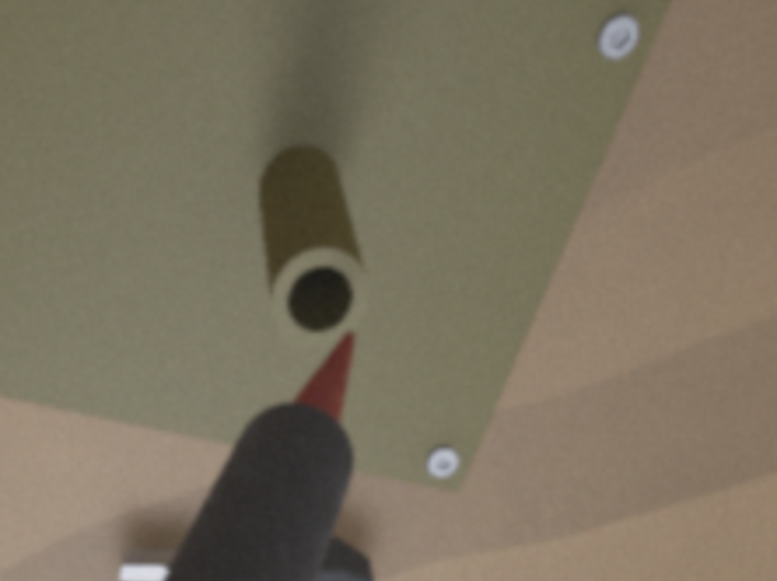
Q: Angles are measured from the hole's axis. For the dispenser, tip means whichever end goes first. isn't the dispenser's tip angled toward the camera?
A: no

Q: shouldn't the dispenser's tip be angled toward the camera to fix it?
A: yes

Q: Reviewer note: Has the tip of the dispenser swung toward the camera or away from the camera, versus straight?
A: The tip has swung 7° away from the camera.

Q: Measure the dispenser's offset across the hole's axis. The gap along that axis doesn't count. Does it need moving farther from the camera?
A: No.

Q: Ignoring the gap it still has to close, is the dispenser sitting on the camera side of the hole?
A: No

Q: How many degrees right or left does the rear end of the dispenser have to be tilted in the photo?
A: 12° right.

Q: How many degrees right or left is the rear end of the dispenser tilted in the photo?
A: 12° left.

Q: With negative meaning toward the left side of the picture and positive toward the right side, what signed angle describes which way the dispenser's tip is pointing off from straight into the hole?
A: +12°

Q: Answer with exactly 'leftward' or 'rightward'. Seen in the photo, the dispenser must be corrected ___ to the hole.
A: leftward
